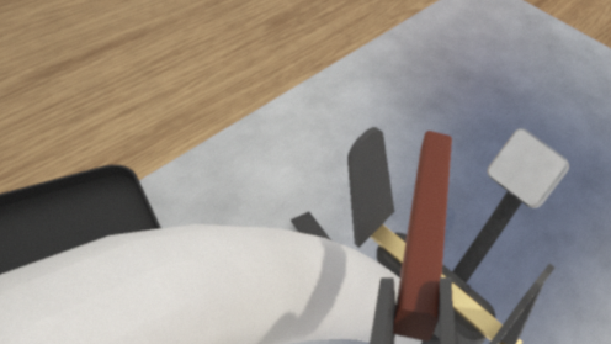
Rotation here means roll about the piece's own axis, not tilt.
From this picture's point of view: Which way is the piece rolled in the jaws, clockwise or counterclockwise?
Clockwise
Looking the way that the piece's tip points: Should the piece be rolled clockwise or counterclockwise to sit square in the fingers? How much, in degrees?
Counterclockwise, 14°
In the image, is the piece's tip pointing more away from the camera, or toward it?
Away
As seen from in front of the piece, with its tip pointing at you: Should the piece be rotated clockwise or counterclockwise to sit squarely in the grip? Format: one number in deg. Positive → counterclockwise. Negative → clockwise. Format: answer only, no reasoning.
-14
